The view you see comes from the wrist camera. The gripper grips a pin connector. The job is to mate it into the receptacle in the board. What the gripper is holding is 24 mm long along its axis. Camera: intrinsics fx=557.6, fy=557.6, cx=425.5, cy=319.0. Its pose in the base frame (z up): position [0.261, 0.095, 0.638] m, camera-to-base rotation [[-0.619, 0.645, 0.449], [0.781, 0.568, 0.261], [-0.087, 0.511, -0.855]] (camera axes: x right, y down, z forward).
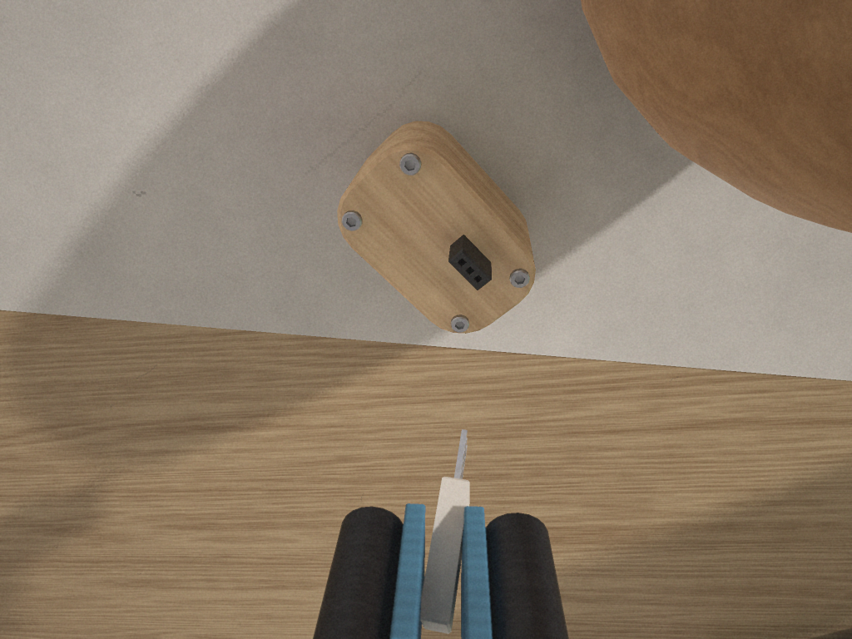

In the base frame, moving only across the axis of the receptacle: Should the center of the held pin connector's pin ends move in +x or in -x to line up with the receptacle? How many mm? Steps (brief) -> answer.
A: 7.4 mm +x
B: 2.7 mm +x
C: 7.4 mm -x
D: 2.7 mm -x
Move right ≈ -0.3 mm, along [-0.62, 0.78, 0.00]
Move away from the camera ≈ -3.7 mm, along [0.78, 0.62, 0.00]
x: -0.3 × -0.62 + -3.7 × 0.78 = -2.7 mm
Answer: D
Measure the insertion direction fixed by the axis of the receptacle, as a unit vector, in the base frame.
[0.00, 0.00, -1.00]
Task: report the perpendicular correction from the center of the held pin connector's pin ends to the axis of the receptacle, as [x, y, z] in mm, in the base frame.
[-2.7, -2.5, 0.0]
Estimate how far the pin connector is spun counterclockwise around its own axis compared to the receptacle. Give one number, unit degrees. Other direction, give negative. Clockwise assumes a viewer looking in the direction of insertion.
-44
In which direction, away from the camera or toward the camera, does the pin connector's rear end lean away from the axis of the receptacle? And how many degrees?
away, 24°
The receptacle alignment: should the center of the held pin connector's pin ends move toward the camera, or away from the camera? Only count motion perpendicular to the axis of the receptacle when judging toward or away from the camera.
toward
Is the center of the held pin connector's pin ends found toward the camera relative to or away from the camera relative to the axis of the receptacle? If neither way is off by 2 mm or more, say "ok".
away
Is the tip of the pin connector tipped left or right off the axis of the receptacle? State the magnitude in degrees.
right, 6°
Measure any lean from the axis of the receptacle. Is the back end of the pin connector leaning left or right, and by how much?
Left, 6°
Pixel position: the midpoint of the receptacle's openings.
(470, 271)
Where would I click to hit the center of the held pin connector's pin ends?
(464, 438)
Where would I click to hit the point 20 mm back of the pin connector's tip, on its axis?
(440, 592)
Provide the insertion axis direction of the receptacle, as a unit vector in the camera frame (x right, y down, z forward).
[0.09, -0.51, 0.85]
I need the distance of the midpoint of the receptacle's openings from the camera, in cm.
11.7 cm
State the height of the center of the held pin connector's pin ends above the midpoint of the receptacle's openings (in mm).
46.2 mm
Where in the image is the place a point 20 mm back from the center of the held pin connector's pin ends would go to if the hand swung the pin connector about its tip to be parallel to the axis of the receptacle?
(459, 564)
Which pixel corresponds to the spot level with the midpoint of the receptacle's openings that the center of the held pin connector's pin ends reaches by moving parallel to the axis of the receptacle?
(470, 286)
